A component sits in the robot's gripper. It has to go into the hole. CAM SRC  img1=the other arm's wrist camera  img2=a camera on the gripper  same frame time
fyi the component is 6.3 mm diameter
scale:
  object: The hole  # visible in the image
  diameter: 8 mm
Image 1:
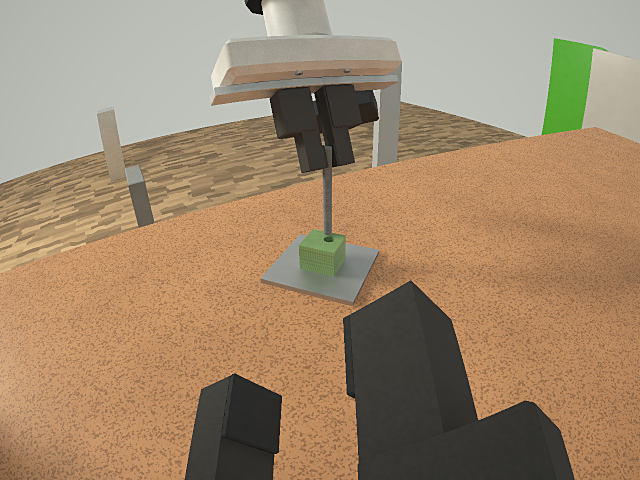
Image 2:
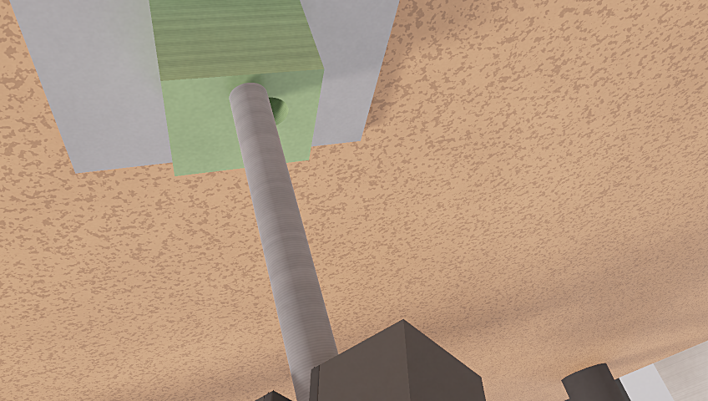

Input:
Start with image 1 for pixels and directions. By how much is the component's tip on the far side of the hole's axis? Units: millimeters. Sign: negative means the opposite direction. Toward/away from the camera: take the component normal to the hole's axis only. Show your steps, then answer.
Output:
Image 1: tip at [327, 232], hole at [329, 239]
Image 2: tip at [248, 96], hole at [266, 113]
Let g be the gap along the axis, d the offset away from image 1's camera, and s the offset to the right in image 1
s ≈ -1.1 mm
In image 1 it looks 4.7 mm out along the axis: 0.86 g + 0.51 d = 4.7
In image 2 it looks -3.4 mm out along the axis: 0.75 g - 0.65 d - 0.1 s = -3.4
Solving: g = 1.3 mm, d = 7.0 mm
Answer: 7.0
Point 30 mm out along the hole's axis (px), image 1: [329, 201]
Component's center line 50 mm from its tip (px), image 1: [327, 168]
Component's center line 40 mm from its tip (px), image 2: [303, 319]
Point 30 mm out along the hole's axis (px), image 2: [305, 260]
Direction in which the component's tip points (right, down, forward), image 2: [-0.27, -0.82, 0.50]
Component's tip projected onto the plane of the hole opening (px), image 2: [246, 90]
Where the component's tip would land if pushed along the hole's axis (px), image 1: [327, 234]
